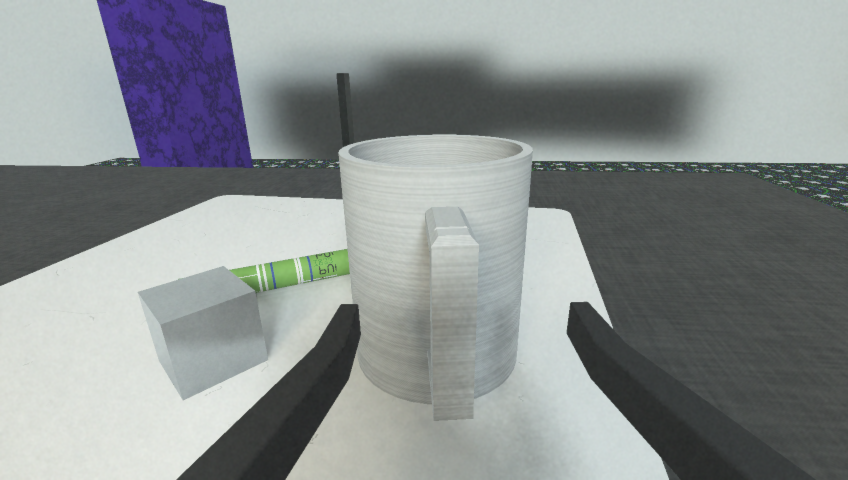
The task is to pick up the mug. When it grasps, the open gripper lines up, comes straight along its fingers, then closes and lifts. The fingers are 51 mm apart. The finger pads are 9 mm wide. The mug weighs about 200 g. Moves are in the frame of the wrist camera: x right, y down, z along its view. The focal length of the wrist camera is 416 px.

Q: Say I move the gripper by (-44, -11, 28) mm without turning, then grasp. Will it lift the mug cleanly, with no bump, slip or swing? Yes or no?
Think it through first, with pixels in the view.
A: Open fingertips: (232, 267) and (395, 265)
Their height above the table: 62 mm
Way in: clear.
Between the pads: nothing. They close 9 mm short of it.
Answer: No

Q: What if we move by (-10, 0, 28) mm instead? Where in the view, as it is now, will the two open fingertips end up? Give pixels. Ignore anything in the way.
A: (342, 303) and (505, 301)

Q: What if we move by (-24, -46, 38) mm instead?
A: (306, 163) and (457, 160)

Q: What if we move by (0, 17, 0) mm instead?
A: (359, 388) and (568, 387)

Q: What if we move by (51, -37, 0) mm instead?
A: (568, 168) and (778, 165)

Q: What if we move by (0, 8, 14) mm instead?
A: (367, 337) and (550, 336)

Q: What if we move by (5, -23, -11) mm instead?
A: (373, 225) and (607, 222)
